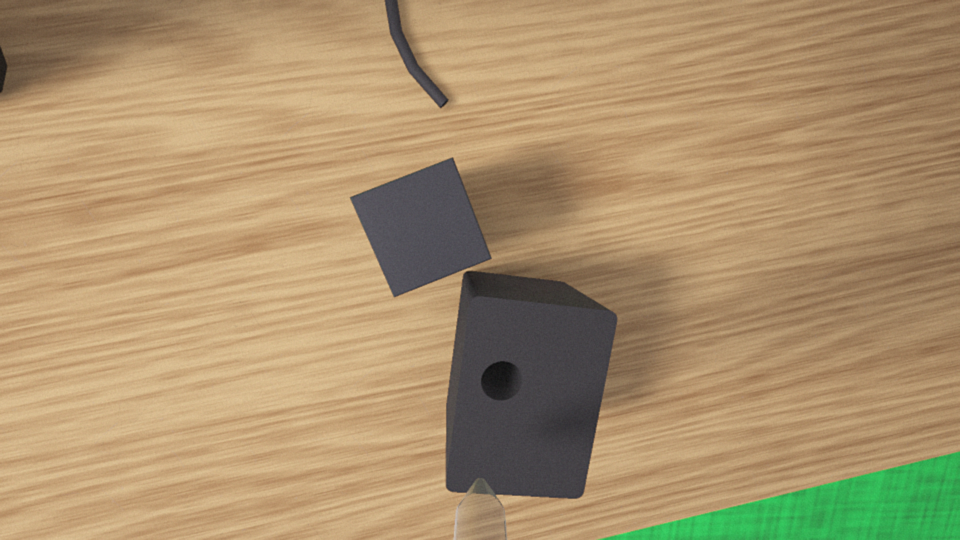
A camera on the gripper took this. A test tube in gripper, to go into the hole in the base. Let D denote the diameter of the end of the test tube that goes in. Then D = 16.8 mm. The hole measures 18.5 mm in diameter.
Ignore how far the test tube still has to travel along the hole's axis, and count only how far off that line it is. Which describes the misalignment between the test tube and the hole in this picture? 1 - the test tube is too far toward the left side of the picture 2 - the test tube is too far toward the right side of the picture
1
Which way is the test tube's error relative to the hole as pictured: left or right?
Left
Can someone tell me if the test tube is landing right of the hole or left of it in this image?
It's landing left of it.
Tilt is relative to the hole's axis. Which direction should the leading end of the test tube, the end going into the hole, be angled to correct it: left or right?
left
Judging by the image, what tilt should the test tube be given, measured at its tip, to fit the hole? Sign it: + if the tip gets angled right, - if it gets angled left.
-5°
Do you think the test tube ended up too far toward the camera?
No
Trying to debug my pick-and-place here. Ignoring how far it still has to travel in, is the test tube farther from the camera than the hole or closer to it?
Farther
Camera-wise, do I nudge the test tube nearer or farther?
nearer
